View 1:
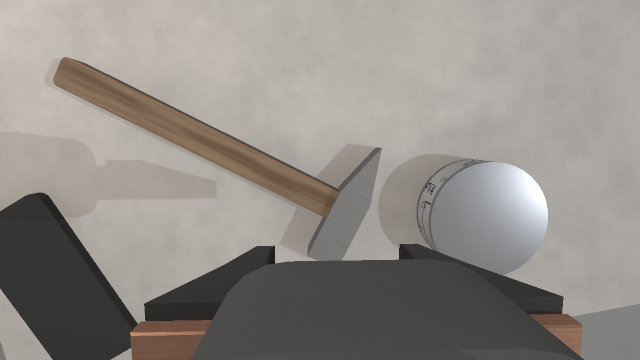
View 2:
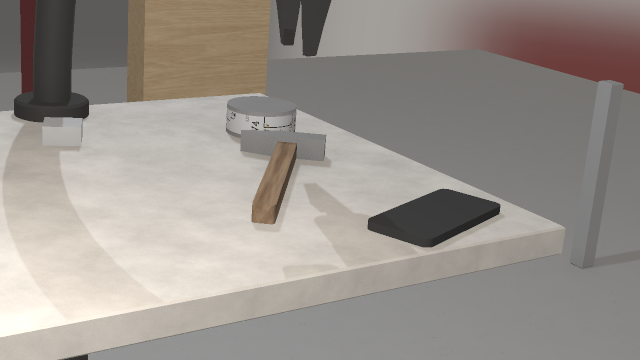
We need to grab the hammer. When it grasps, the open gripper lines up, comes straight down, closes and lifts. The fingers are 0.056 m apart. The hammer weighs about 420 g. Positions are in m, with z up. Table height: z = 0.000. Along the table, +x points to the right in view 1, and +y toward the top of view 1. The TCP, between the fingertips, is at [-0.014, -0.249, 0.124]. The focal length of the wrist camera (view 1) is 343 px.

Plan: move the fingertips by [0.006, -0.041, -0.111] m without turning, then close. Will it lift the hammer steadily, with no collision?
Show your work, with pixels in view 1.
Open fingertips: [299, 260] and [370, 259]
Their height above the table: 0.014 m
Way in: clear.
The fingers overlap it by 0.011 m from their tips.
They meet a corner or a slope.
That's too steep for friction to hold.
Answer: No
